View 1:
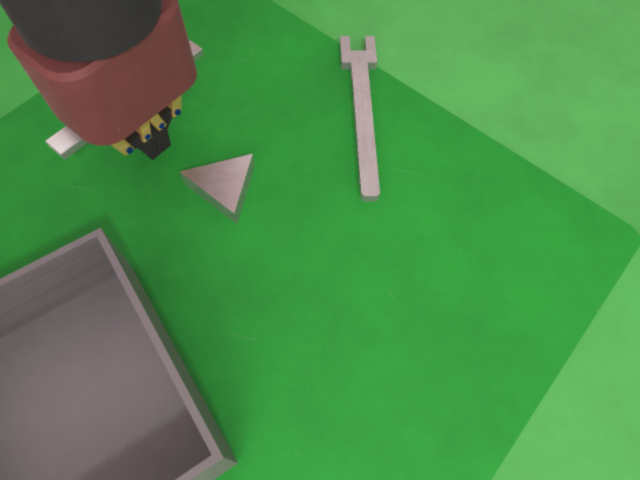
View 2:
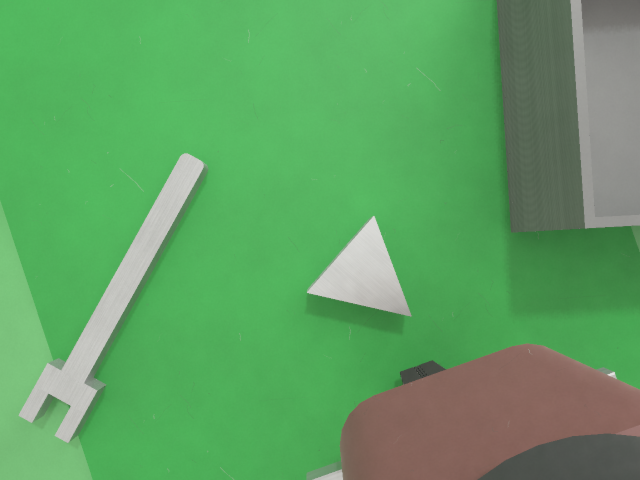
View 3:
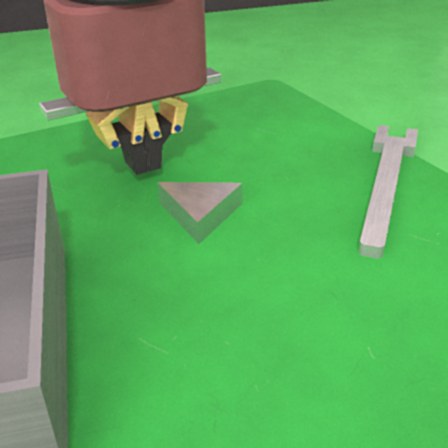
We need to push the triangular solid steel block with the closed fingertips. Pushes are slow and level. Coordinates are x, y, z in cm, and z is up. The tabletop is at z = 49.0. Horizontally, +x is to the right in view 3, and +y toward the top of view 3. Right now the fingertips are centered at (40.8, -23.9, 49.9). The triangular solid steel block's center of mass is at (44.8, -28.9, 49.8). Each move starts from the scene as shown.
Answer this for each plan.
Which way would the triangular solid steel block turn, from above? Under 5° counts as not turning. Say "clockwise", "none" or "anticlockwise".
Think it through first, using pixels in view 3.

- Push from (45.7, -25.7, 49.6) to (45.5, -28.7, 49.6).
Center of mass: (199, 205)
Path: (215, 181) to (212, 206)
Looking along the push, its line passes 0.8 cm left of the center of mass.
Pushing on the left turns it clockwise.
Answer: clockwise

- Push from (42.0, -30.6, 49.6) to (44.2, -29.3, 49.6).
Center of mass: (199, 205)
Path: (150, 224) to (190, 211)
The line of the push goes through the center of mass.
That leaves almost no lever to turn it.
Answer: none
